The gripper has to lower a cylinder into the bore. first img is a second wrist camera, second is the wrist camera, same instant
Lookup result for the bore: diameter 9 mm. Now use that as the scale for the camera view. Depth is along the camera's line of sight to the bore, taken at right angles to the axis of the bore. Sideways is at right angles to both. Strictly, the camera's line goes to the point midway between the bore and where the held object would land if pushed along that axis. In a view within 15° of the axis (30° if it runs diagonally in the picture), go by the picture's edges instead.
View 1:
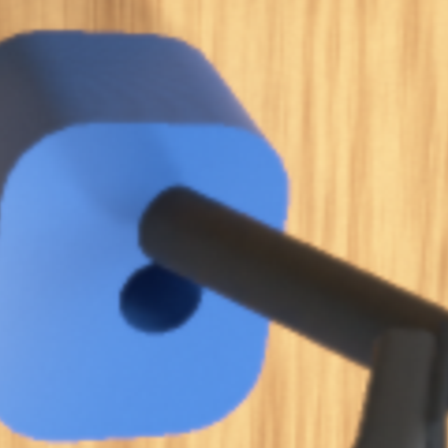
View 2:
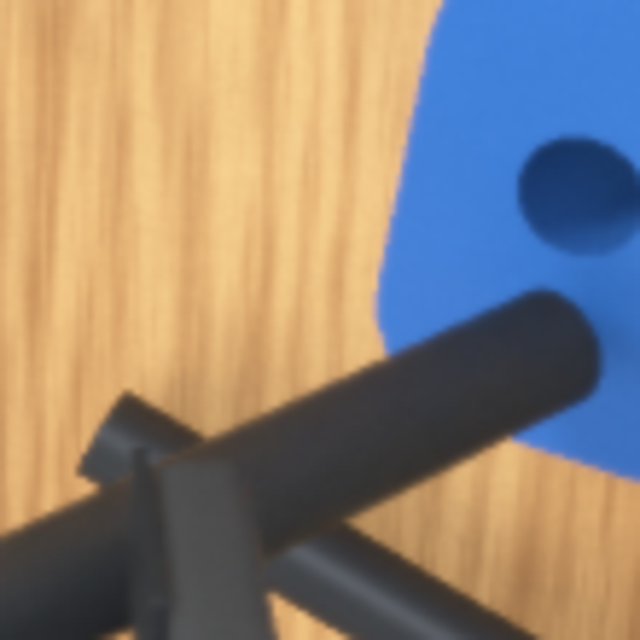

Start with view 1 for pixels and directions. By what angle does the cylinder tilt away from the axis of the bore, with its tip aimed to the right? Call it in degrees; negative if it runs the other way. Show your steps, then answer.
Tip at x=170, y=223
20 mm back along its center line: x=304, y=289
If it were straight, that would be at x=221, y=313
The difference has a component of 85.8 px to the right
At about 10.6 px/mm, that's 85.8 / 10.6 = 8.1 mm
Its back end leans asin(8.1 / 20) = 24° that way, so its tip points to the left
So: -24
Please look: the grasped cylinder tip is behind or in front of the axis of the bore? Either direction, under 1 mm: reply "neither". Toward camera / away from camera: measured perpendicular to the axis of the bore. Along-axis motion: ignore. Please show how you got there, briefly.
View 1: tip at x=170, y=223, bore at x=161, y=297
View 2: tip at x=553, y=346, bore at x=581, y=197
Let g be the gap along the axis, d the offset away from view 1's camera, and s the offset to the right in view 1
s ≈ 4.4 mm
In view 1 it looks -6.4 mm out along the axis: 0.52 g + 0.85 d - 0.02 s = -6.4
In view 2 it looks 9.8 mm out along the axis: 0.46 g - 0.61 d + 0.65 s = 9.8
Solving: g = 2.9 mm, d = -9.2 mm
So: In front
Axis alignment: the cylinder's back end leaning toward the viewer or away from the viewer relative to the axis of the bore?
Away
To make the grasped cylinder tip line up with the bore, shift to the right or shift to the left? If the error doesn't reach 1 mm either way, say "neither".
Left
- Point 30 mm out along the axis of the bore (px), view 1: x=237, y=443
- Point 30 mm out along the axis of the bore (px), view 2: x=461, y=395
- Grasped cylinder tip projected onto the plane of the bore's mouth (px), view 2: x=564, y=328
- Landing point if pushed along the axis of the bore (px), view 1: x=163, y=211
